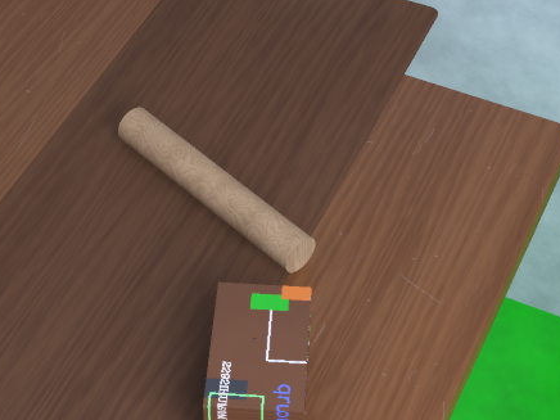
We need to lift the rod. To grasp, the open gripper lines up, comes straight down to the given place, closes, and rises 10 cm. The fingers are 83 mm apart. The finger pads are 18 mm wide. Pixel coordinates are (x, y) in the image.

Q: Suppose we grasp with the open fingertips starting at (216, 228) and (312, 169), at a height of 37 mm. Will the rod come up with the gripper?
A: No.
